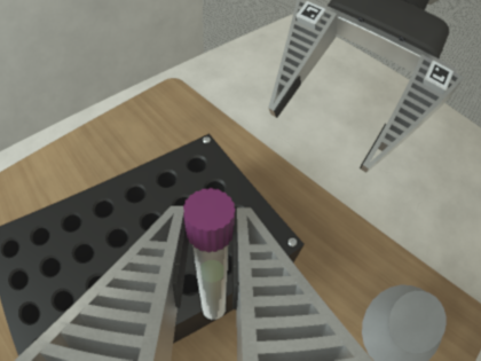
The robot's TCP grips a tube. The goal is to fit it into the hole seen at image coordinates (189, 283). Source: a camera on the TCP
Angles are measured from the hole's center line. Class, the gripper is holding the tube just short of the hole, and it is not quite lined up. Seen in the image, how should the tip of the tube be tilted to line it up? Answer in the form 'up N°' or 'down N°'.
up 5°
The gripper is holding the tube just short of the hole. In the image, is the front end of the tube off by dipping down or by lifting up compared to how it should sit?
down
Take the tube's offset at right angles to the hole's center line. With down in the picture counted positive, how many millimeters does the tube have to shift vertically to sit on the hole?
-15.9 mm
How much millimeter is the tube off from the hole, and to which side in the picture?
13.9 mm to the right
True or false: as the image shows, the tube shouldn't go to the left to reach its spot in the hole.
False
